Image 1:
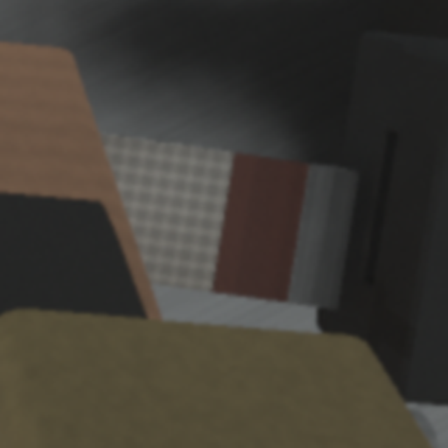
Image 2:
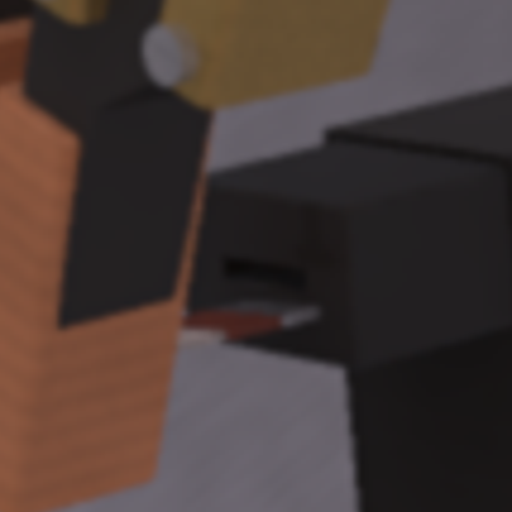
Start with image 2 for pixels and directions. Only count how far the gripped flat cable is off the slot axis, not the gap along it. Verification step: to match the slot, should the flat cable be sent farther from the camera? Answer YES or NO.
YES
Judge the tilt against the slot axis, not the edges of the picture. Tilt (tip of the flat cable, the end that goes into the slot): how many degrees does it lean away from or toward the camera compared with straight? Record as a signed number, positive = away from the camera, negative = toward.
-2.4°
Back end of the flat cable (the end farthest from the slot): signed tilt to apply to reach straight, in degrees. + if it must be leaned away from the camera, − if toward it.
-2.4°
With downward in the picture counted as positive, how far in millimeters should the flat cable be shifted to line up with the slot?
-3 mm
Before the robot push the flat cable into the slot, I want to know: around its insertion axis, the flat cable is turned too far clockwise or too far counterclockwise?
Too far counterclockwise
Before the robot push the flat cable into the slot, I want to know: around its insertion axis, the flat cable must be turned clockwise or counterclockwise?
Clockwise
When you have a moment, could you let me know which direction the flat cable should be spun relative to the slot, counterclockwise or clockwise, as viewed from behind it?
Clockwise
